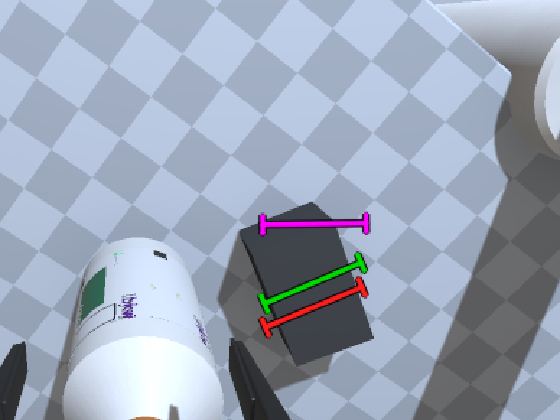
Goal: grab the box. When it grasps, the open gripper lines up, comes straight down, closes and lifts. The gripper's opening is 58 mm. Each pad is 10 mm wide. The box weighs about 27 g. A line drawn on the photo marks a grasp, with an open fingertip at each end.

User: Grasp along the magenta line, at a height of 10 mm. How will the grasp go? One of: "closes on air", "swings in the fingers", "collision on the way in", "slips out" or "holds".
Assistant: collision on the way in
